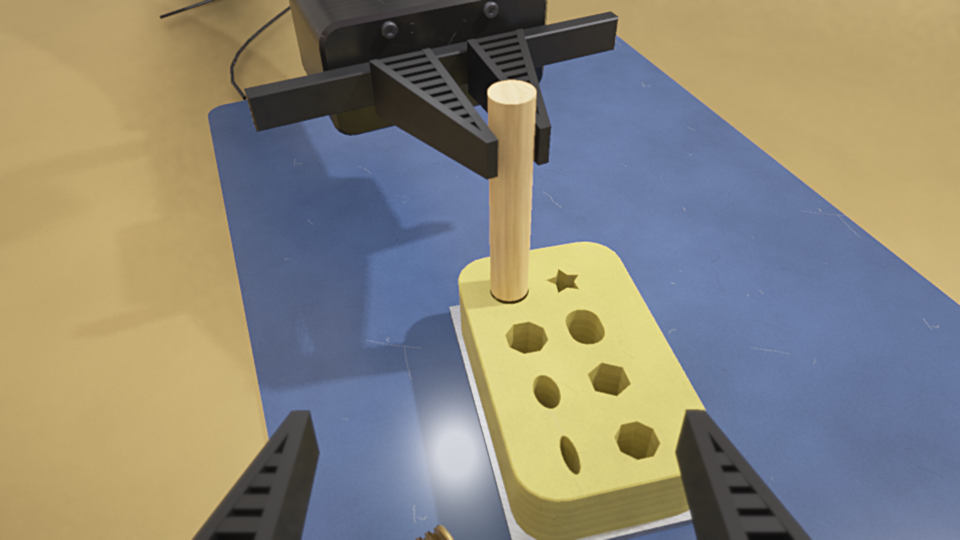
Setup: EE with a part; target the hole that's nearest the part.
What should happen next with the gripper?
It's lined up and straight, so push it straight in.

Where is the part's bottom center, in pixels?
(509, 287)

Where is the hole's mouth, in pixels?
(509, 290)

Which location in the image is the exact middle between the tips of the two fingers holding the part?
(518, 153)

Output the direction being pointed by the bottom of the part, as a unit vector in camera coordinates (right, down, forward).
[0.02, 0.73, 0.68]

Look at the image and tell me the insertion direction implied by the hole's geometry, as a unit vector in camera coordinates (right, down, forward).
[0.02, 0.73, 0.68]

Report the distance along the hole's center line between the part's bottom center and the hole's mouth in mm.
1.6 mm
